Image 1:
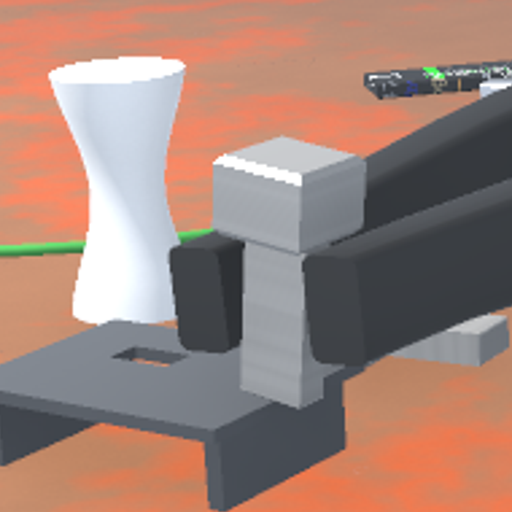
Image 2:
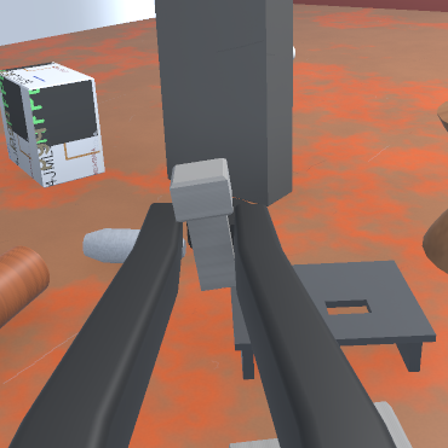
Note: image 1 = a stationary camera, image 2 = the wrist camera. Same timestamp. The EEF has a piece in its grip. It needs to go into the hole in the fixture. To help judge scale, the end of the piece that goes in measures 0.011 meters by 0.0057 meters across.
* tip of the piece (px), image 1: [281, 395]
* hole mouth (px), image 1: [150, 356]
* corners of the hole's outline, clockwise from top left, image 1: [109, 357], [135, 346], [191, 355], [166, 366]
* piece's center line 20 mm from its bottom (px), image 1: [286, 266]
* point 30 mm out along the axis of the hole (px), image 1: [133, 170]
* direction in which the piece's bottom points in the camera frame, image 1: [-0.05, 0.89, 0.46]
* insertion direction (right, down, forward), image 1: [0.06, 0.92, 0.39]
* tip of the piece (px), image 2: [220, 283]
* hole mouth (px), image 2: [347, 307]
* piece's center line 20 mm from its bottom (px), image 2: [208, 223]
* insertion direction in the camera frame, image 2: [0.04, 0.93, 0.37]
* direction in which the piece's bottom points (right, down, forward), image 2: [0.16, 0.91, 0.37]
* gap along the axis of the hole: 2.0 mm
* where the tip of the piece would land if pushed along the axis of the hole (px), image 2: [220, 289]
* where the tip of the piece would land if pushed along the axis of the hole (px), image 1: [282, 408]

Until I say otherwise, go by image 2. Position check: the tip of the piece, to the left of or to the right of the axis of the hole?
left

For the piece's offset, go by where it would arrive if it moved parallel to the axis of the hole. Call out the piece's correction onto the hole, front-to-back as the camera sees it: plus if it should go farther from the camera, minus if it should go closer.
-7.8 mm

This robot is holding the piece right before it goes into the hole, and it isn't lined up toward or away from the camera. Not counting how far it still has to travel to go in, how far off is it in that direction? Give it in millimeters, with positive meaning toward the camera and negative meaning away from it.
-7.8 mm

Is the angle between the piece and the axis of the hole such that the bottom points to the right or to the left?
right

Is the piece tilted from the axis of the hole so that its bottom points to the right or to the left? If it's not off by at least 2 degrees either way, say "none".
right

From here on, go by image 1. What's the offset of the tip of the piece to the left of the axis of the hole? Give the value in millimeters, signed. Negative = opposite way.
-19.6

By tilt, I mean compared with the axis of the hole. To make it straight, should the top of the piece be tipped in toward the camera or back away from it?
It should be tipped 5 degrees back away from the camera.

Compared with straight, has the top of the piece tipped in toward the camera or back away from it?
It has tipped 5 degrees in toward the camera.
